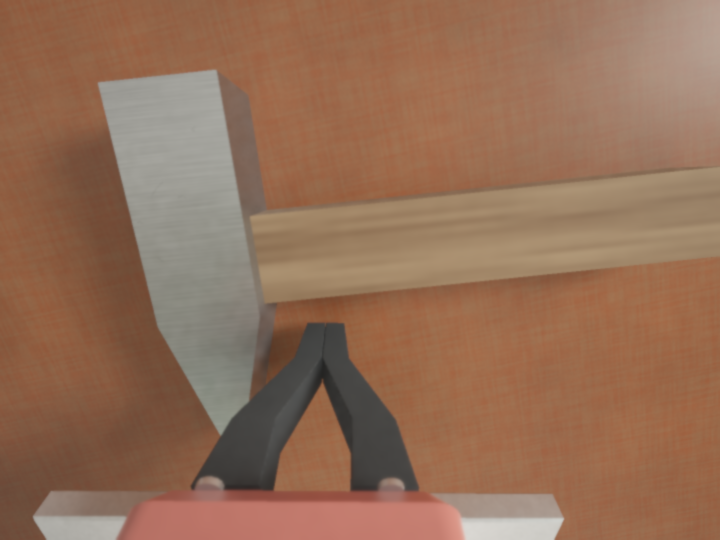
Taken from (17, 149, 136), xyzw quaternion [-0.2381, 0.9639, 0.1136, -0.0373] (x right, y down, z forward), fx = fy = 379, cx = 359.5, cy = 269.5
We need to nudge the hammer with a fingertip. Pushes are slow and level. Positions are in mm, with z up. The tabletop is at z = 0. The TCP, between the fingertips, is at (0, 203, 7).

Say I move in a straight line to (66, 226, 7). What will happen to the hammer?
It slides, and turns clockwise by about 50° (seen from above).
